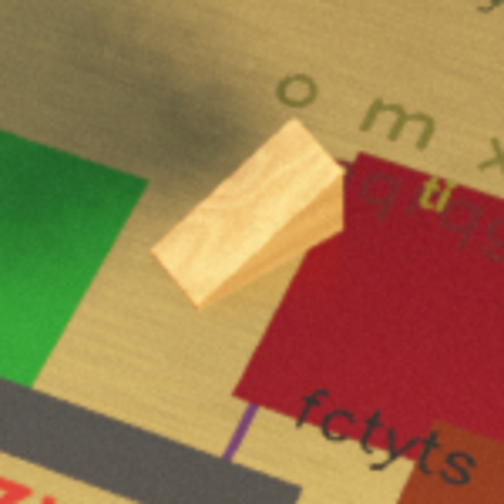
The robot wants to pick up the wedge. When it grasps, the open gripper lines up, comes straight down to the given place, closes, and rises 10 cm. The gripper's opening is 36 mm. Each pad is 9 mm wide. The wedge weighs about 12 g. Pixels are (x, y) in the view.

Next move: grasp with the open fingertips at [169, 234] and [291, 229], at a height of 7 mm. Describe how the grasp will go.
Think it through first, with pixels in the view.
Way in: a finger hits the wedge at [312, 182].
Answer: A finger hits the wedge on the way in.
